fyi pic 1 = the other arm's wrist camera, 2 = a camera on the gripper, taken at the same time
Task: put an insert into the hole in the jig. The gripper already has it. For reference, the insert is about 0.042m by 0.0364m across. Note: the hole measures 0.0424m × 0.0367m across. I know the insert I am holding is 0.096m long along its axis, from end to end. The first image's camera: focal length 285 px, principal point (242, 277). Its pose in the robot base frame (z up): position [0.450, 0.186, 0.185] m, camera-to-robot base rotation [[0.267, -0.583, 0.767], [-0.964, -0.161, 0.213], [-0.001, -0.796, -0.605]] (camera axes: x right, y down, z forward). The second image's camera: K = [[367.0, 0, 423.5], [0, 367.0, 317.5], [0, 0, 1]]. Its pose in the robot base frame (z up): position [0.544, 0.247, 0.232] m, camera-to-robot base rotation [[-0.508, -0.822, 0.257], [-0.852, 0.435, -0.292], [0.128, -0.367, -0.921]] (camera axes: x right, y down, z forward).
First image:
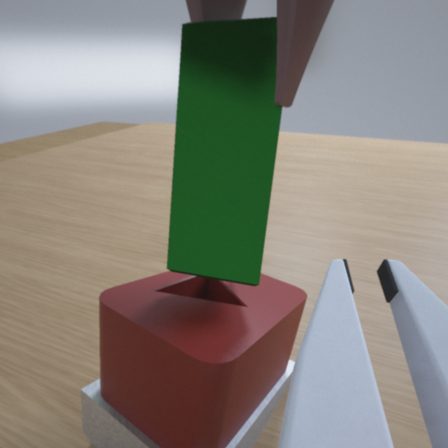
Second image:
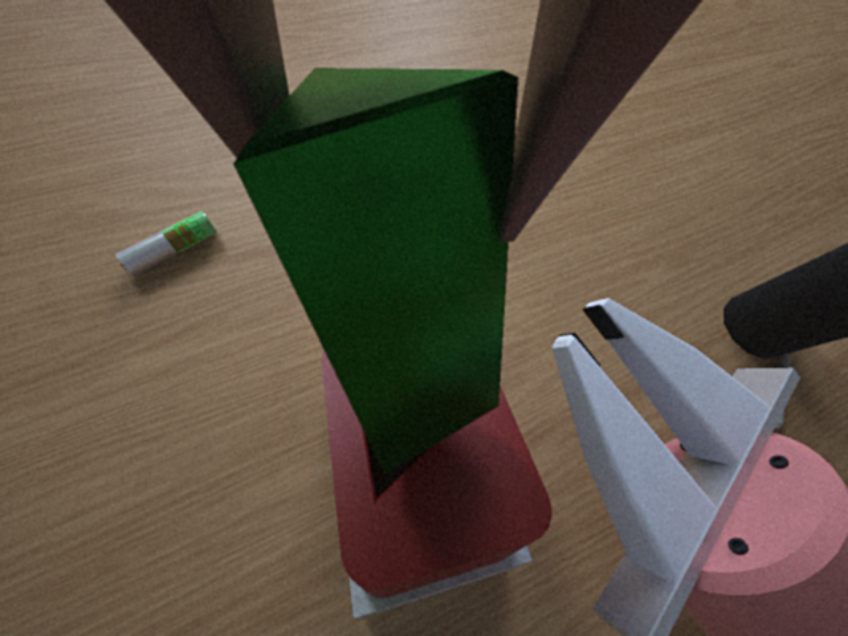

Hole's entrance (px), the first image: (203, 287)
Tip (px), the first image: (220, 274)
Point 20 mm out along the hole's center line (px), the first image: (209, 248)
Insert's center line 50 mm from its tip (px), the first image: (232, 160)
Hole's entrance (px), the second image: (399, 427)
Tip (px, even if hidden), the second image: (426, 411)
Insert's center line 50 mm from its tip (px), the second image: (403, 305)
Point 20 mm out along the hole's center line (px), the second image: (399, 401)
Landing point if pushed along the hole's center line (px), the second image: (424, 423)
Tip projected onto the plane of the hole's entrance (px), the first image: (217, 294)
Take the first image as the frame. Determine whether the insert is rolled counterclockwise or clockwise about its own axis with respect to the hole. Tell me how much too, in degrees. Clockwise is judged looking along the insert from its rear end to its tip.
Clockwise, 15°
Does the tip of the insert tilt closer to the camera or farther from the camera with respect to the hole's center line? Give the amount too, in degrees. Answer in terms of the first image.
Closer, 10°
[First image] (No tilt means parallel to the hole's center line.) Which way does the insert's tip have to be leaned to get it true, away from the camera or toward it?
Away
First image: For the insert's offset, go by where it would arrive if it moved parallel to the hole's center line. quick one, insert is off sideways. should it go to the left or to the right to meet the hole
to the left
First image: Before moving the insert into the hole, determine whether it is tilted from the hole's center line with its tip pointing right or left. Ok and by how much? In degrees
Right, 3°
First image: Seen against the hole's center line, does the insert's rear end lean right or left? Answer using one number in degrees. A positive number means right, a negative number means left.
-3
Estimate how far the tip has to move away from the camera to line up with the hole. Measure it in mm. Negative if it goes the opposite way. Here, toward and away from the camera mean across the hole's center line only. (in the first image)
5.6
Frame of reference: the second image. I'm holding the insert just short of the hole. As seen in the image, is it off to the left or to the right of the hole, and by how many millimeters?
To the right, 8.8 mm
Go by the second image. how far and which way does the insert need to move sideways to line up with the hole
8.8 mm left
